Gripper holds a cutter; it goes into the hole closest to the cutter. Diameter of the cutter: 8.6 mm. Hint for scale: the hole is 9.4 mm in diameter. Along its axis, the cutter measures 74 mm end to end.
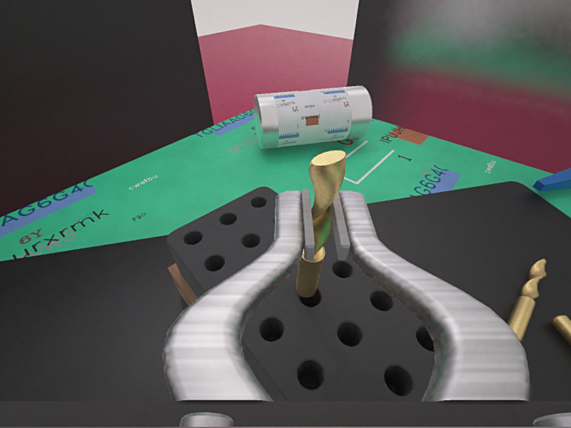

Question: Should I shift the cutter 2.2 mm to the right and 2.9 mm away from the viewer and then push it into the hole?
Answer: No. That move goes the wrong way. Swing the cutter's back end 9° away from the viewer, pivoting on its lower end. Shift the cutter 2.2 mm to the right and 2.9 mm toward the viewer. Then slide it straight in.
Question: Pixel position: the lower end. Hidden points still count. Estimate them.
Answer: (305, 288)
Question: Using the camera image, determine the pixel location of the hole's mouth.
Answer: (310, 296)
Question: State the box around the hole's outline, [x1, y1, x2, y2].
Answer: [299, 286, 321, 306]
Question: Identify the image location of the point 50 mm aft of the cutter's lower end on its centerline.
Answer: (317, 220)
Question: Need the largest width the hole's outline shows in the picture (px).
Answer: 22 px
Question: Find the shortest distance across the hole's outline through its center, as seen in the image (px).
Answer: 19 px
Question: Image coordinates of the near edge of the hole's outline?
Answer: (309, 306)
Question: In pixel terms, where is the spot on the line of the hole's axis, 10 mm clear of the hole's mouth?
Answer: (311, 283)
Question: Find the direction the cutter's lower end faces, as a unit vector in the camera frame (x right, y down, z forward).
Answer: [-0.01, 0.61, 0.79]
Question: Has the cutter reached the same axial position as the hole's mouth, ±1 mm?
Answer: yes
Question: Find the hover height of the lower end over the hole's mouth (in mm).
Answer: 0.7 mm
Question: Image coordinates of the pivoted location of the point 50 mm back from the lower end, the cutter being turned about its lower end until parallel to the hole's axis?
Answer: (314, 200)
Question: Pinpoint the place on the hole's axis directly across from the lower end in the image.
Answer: (310, 295)
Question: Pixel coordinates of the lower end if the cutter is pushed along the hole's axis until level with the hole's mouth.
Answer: (305, 289)
